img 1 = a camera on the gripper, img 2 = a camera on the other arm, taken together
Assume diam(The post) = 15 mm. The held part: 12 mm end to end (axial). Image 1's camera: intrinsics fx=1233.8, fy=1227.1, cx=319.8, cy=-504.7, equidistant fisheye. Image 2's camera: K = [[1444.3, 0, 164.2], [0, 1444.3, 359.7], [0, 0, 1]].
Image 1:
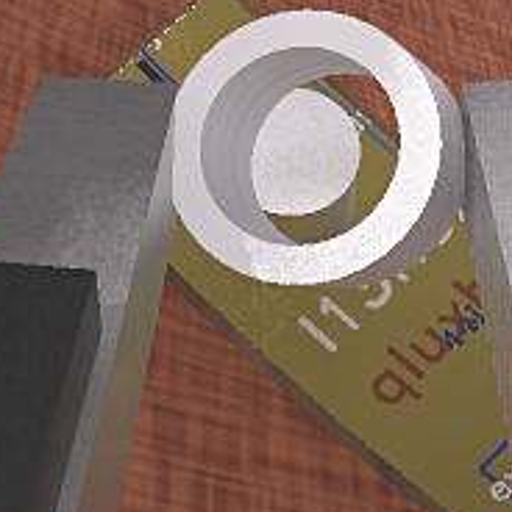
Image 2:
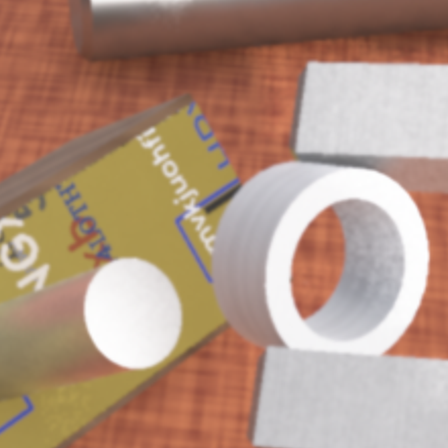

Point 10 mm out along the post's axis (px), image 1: (289, 130)
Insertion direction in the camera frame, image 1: [0.00, 0.68, 0.73]
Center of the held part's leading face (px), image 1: (341, 163)
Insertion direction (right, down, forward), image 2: [-0.52, 0.13, 0.84]
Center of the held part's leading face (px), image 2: (290, 257)
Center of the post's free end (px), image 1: (291, 150)
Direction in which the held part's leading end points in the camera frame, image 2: [-0.50, -0.19, 0.84]
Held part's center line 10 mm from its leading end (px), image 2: (339, 268)
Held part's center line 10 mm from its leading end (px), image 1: (305, 148)
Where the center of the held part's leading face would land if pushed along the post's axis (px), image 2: (181, 291)

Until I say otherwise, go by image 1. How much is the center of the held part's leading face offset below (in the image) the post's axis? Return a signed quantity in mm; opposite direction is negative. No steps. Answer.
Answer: +7
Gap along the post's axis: 25 mm
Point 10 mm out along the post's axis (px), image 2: (173, 301)

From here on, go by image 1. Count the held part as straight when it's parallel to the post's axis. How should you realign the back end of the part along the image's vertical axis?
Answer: Tilt it up

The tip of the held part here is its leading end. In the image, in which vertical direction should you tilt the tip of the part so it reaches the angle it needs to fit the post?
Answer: Down
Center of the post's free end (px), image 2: (134, 312)
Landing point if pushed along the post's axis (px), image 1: (338, 208)

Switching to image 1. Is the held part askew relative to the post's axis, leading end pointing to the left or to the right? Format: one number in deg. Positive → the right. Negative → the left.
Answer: +18

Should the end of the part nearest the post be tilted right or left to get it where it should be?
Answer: left
